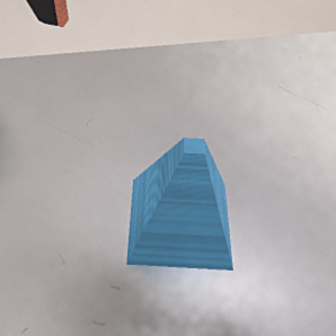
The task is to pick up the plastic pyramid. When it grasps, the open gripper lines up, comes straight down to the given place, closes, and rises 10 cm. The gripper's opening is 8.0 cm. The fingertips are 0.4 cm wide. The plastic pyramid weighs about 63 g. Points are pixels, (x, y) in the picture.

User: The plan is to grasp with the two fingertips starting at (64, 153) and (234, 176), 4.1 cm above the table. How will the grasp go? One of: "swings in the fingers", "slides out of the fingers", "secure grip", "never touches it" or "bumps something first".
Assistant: secure grip
